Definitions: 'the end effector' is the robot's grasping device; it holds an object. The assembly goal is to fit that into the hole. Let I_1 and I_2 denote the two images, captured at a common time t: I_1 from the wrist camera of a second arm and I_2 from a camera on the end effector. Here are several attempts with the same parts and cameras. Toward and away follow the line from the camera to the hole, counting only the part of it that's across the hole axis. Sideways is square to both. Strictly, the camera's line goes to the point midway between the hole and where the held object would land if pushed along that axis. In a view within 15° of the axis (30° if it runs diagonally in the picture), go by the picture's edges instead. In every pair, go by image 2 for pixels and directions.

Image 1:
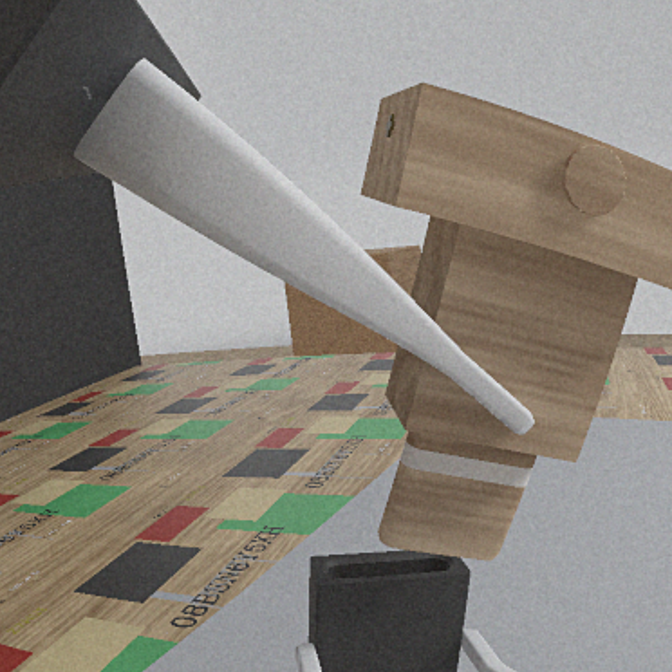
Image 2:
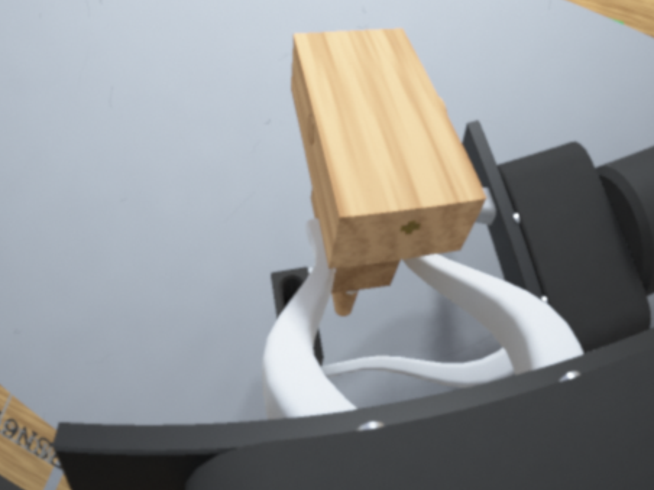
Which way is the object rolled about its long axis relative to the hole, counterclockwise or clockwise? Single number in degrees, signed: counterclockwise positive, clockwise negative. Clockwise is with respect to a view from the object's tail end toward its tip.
-2
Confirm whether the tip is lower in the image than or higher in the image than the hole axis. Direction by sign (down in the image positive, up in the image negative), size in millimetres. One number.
-7.4
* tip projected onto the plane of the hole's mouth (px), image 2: (335,291)

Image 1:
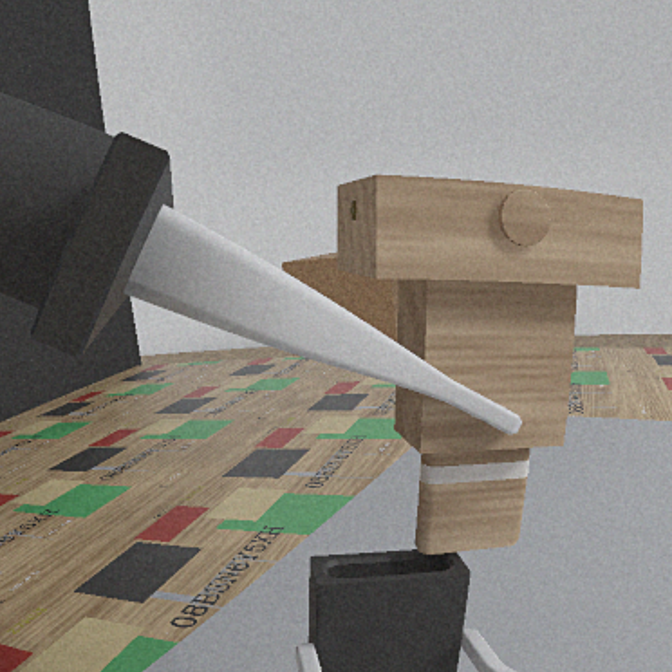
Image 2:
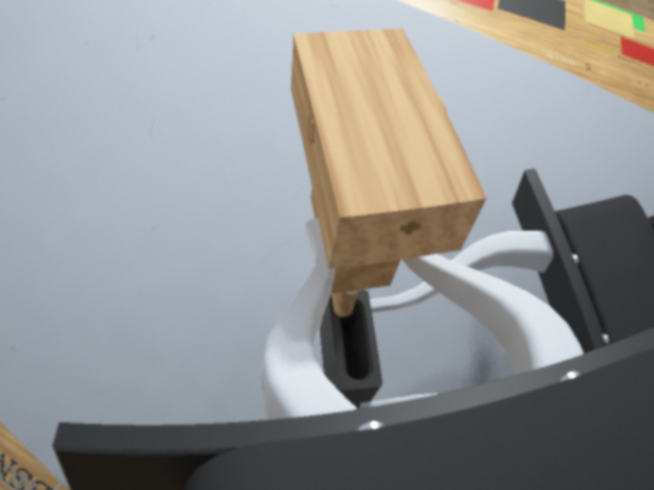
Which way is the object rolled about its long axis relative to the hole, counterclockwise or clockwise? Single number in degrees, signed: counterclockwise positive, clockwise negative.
3
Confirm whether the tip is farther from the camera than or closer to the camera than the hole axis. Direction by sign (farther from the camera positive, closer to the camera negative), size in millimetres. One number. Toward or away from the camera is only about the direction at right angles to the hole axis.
16.8
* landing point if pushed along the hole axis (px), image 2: (336,285)

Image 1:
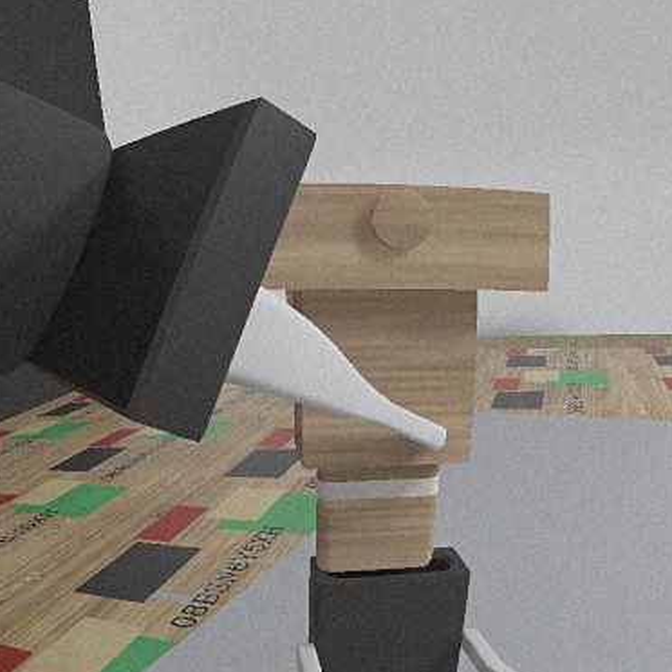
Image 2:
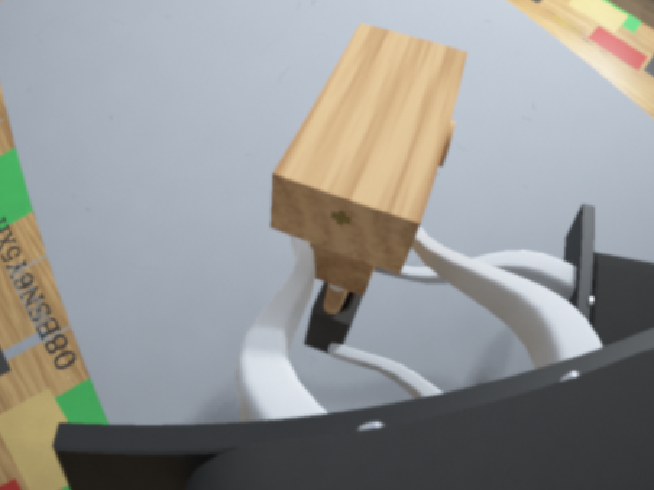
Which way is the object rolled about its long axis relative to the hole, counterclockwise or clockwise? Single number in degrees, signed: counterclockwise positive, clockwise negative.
-1
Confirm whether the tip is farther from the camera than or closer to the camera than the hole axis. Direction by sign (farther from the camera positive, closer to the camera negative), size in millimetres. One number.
-3.2
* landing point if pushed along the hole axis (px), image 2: (342,282)

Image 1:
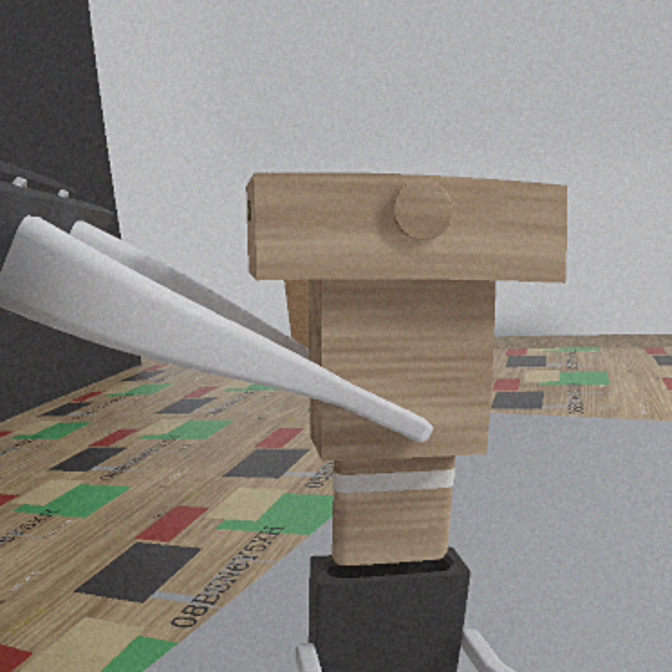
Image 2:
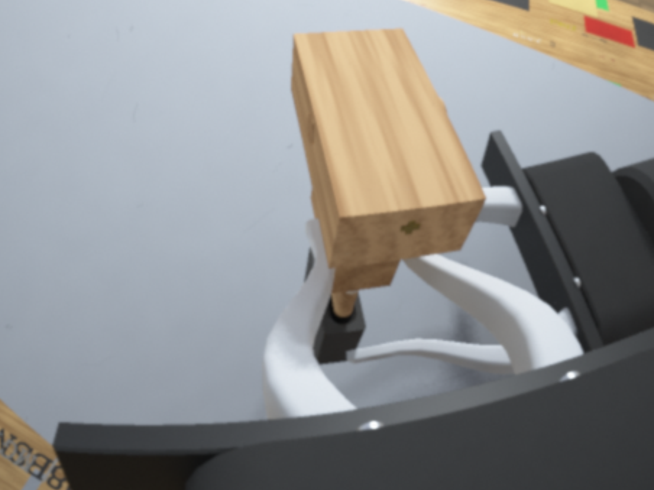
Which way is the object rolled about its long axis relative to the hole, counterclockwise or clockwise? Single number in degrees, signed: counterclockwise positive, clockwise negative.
0
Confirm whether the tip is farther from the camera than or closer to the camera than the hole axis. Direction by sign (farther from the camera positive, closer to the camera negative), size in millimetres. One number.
0.0
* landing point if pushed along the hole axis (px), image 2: (336,286)

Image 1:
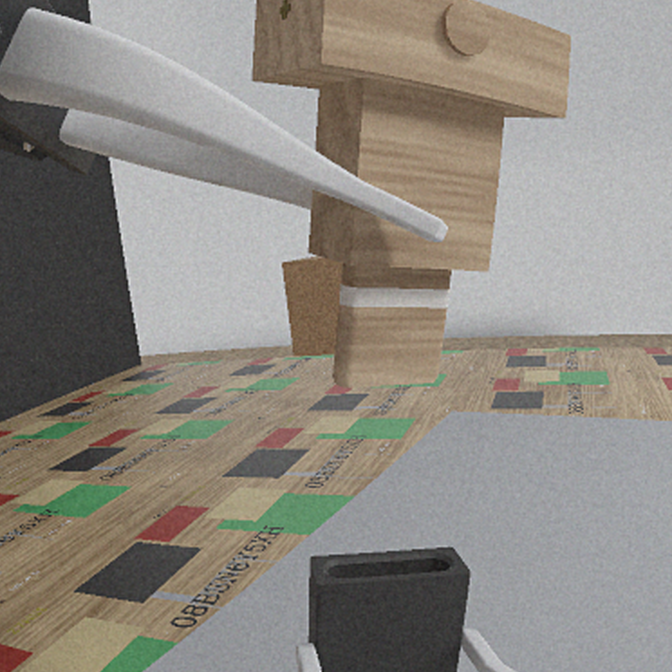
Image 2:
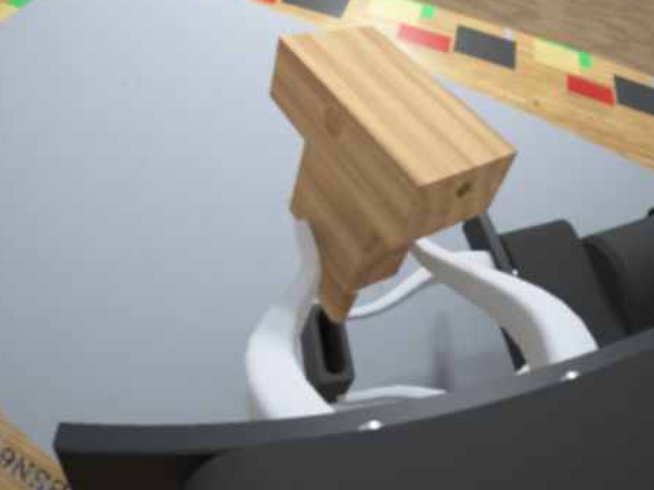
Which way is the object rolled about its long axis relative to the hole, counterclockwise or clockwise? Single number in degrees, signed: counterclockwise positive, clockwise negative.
19
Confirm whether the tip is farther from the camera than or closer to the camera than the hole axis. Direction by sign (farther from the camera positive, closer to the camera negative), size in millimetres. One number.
-4.0
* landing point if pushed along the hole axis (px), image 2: (307,343)

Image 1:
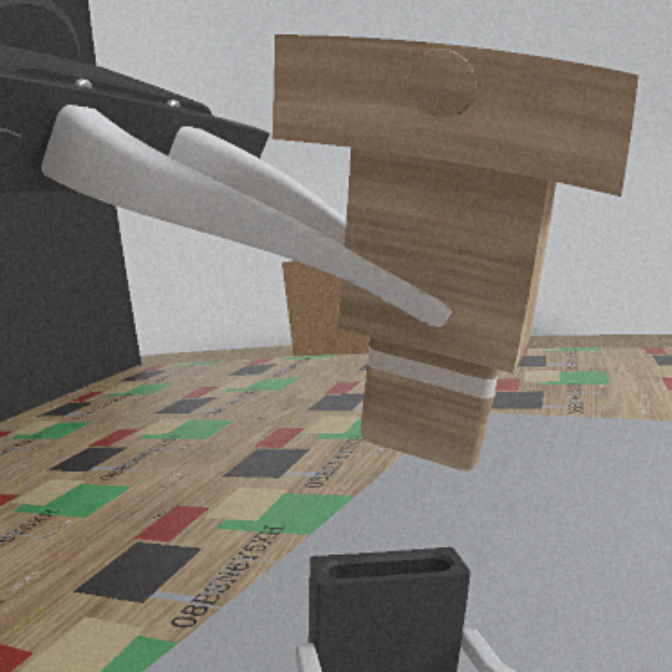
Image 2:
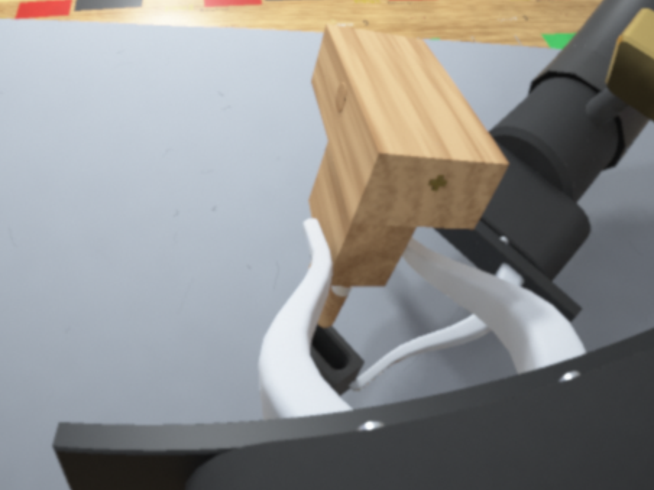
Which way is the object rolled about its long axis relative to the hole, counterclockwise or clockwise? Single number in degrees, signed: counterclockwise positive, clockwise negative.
-33
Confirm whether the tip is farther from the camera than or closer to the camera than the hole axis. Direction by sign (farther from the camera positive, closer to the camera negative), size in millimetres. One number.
3.1
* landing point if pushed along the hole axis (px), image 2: (312,329)
